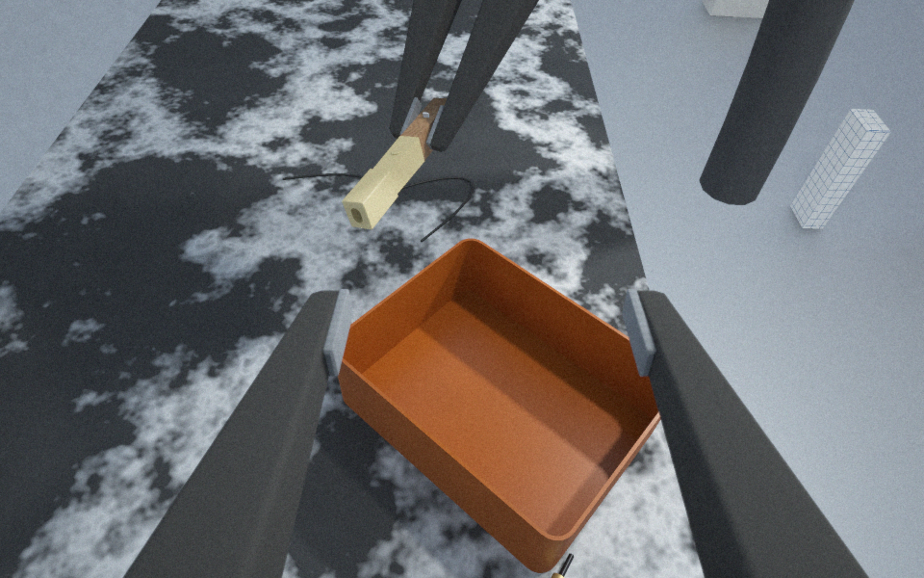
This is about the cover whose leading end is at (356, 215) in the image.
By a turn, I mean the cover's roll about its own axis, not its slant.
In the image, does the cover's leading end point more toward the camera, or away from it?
Toward
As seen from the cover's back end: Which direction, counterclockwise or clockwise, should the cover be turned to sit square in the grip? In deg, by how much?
14 degrees counterclockwise
